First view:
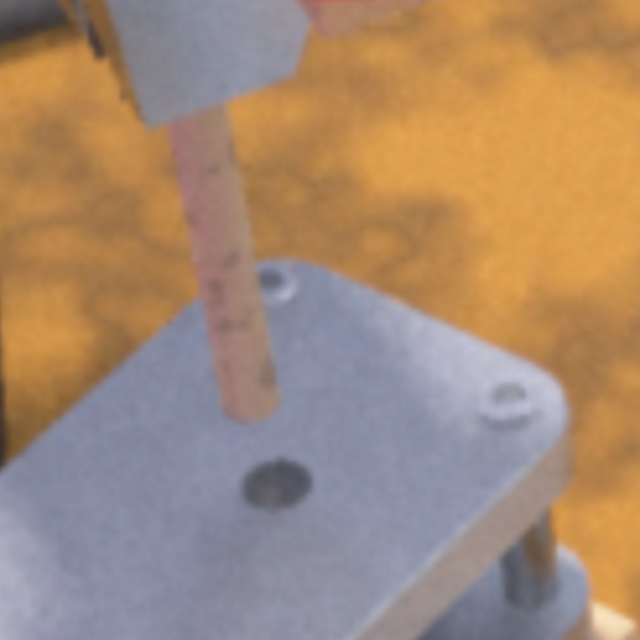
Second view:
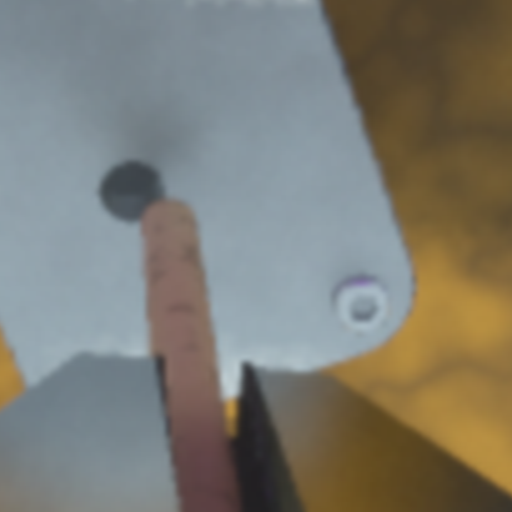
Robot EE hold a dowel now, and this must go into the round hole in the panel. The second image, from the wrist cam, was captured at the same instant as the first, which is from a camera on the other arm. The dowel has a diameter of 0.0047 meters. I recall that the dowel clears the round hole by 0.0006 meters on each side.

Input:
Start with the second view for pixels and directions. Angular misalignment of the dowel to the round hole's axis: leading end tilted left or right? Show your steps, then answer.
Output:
Leading end at (168, 222)
30 mm back along its center line: (187, 394)
If it were straight, that would be at (204, 398)
The difference has a component of 16.2 px left
At about 15.35 px/mm, that's 16.2 / 15.35 = 1.1 mm
Its tail end leans asin(1.1 / 30) = 2° that way, so its leading end points right
So: Right

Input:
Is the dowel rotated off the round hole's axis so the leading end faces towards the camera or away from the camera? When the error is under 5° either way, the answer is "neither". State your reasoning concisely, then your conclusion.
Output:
If it were straight, the dowel would be seen about 23° from end-on
It's seen about 22° from end-on
Its tail end leans 23 - 22 = 1° towards the camera, so its leading end points away from the camera
So: neither

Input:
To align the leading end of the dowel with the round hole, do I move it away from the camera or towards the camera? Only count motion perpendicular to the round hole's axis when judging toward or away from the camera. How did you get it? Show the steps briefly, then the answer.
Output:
The second view: leading end at (168, 222), round hole at (131, 192)
The first view: leading end at (251, 406), round hole at (276, 485)
Let g be the gap along the axis, d the offset away from the second view's camera, and s the offset to the right in the second view
s ≈ 2.7 mm
In the second view it looks 3.0 mm out along the axis: 0.37 g + 0.93 d - 0.02 s = 3.0
In the first view it looks 6.5 mm out along the axis: 0.73 g + 0.36 d + 0.59 s = 6.5
Solving: g = 6.3 mm, d = 0.8 mm
So: Towards

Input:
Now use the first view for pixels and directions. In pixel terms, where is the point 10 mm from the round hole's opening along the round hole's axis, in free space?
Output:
(259, 393)

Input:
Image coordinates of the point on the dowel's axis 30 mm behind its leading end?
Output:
(198, 120)

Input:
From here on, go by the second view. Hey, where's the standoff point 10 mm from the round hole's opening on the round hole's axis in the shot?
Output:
(138, 236)

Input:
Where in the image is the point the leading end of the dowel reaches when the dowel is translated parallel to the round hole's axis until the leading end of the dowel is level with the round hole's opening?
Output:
(163, 194)

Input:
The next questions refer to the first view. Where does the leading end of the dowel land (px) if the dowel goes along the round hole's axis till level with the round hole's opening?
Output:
(262, 464)
